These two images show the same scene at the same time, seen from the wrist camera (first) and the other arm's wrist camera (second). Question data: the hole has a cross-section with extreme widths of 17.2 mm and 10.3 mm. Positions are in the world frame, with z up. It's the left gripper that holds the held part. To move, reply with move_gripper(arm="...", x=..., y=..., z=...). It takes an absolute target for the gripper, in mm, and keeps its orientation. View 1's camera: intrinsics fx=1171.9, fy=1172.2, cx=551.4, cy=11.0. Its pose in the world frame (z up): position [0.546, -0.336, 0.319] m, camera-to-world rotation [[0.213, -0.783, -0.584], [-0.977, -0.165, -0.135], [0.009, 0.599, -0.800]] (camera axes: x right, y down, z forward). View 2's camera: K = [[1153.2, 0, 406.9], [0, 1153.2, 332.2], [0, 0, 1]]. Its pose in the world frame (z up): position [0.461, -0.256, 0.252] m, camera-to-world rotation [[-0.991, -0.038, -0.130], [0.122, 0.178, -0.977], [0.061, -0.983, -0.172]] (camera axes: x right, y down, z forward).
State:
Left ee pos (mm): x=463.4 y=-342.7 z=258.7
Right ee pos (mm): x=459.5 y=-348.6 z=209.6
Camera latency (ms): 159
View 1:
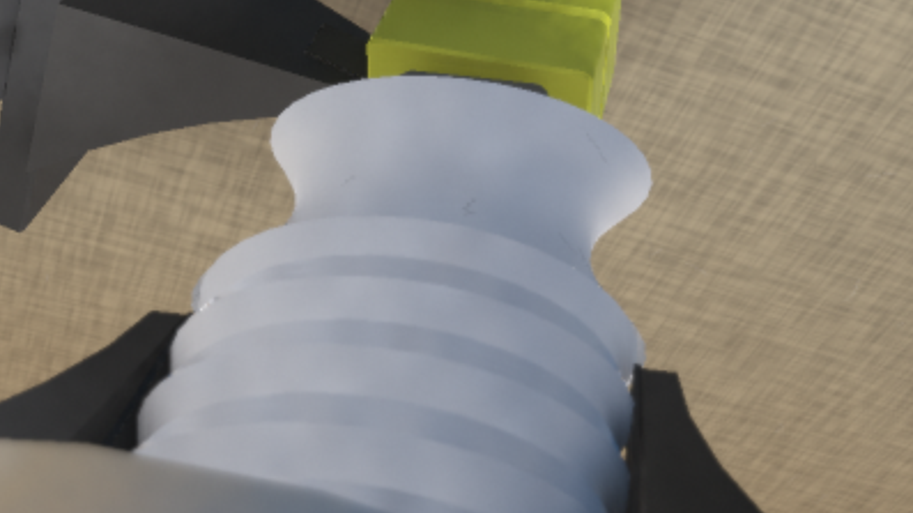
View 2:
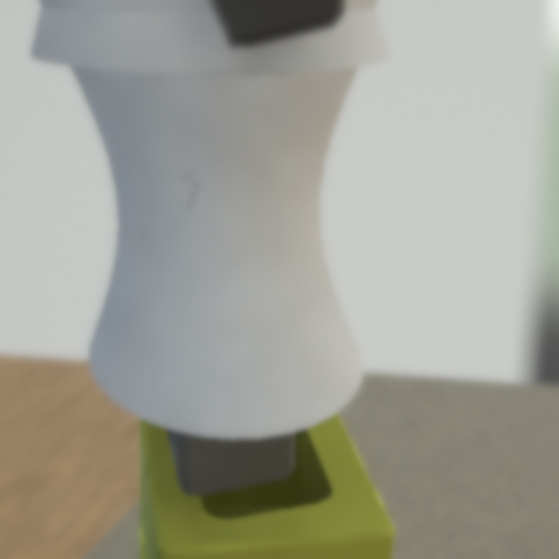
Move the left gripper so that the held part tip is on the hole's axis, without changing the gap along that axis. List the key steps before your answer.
Now at x=463.4 y=-342.7 z=258.7
Move by x=-2.4 y=-0.5 z=0.1
x: 463.4 - 2.4 = 461.0
y: -342.7 - 0.5 = -343.2
z: 258.7 + 0.1 = 258.8
Answer: move_gripper(arm="left", x=461.0, y=-343.2, z=258.8)

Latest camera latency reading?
159 ms
